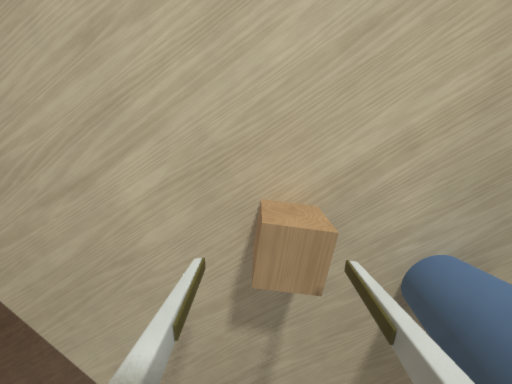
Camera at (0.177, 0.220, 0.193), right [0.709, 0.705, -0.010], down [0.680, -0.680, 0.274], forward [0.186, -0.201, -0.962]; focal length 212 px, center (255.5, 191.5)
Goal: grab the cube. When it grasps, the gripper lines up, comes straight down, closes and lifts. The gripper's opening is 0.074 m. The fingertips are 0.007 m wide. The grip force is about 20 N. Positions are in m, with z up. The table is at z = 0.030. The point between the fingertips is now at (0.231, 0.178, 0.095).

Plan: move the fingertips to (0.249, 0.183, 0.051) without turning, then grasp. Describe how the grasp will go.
It's held firmly, and lifts cleanly.

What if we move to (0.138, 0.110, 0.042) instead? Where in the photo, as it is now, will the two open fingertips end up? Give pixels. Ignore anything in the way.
(69, 201) and (167, 202)

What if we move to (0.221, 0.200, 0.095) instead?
(218, 225) and (366, 227)

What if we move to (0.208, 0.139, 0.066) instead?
(152, 252) and (261, 254)

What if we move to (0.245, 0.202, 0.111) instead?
(254, 272) and (420, 275)
